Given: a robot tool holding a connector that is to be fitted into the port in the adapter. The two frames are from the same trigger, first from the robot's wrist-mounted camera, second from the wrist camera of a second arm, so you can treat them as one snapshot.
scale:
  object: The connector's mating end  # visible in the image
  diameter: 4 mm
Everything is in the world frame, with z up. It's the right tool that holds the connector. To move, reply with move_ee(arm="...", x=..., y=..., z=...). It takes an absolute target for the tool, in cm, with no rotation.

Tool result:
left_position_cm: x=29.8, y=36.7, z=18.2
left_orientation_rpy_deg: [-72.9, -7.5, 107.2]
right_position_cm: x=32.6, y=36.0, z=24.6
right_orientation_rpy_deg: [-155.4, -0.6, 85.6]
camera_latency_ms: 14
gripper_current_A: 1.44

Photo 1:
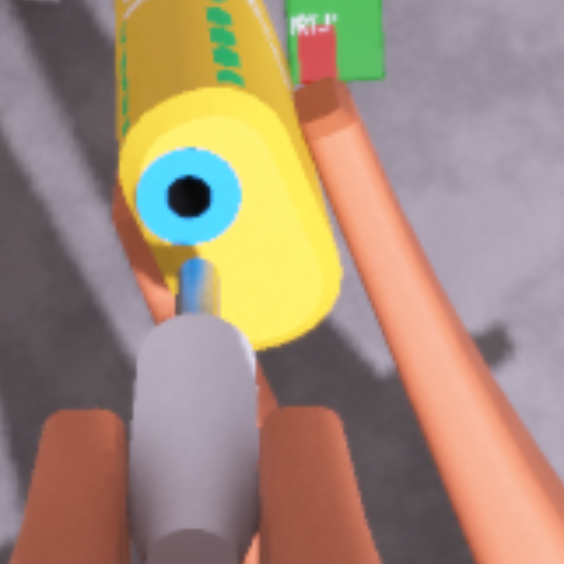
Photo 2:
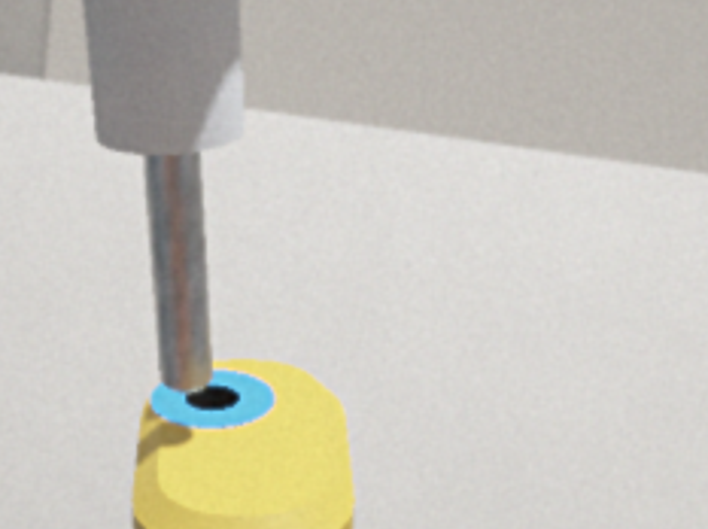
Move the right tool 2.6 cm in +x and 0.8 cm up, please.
move_ee(arm="right", x=35.2, y=36.0, z=25.4)

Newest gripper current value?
1.44 A
